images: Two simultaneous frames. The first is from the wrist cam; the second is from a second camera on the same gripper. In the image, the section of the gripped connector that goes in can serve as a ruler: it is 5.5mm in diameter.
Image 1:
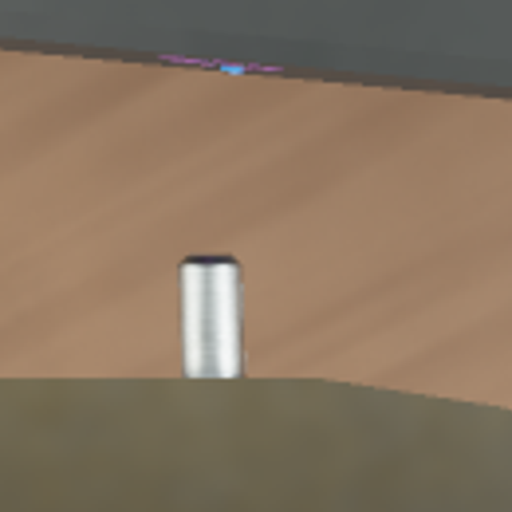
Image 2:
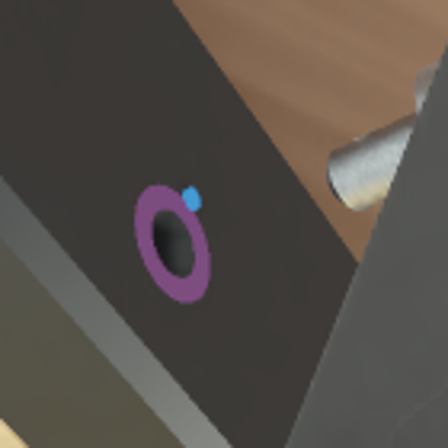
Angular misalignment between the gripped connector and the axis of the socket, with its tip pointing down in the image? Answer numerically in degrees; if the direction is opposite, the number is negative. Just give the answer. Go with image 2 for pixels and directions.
+4
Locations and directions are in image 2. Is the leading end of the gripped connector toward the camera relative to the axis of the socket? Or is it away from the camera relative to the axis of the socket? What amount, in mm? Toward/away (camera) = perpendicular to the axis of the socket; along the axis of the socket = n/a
0.0 mm
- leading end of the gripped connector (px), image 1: [209, 255]
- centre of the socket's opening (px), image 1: [221, 63]
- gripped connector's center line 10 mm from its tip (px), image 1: [213, 372]
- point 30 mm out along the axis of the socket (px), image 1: [199, 418]
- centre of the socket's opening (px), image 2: [173, 243]
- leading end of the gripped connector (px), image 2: [340, 183]
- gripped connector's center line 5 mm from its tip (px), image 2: [391, 160]
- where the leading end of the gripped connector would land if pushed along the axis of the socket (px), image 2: [173, 243]
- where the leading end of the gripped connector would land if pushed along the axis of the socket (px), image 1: [221, 63]
